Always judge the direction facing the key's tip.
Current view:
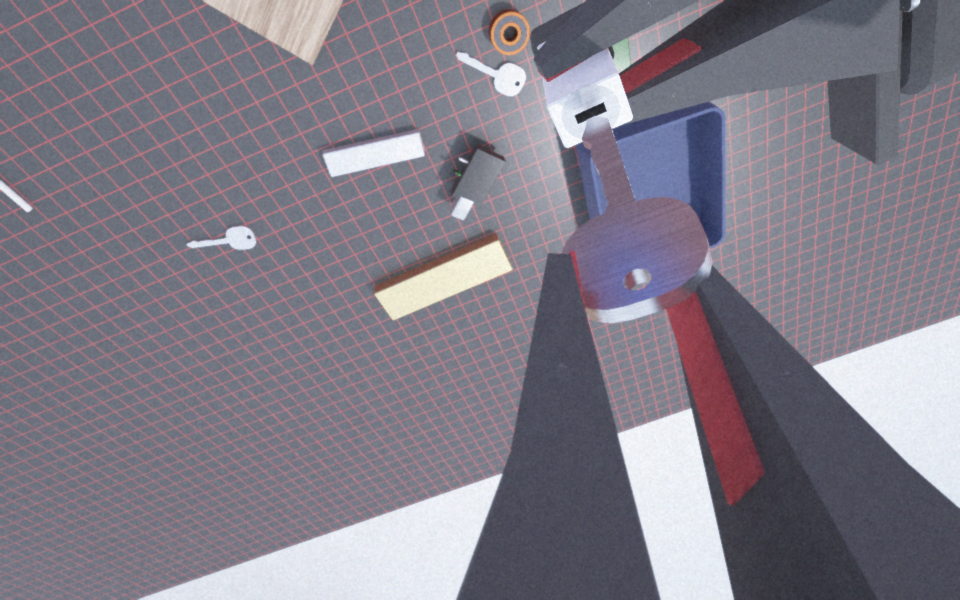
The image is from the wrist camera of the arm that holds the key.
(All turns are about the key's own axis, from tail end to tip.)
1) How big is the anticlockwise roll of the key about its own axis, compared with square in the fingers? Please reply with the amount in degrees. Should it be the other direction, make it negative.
-30
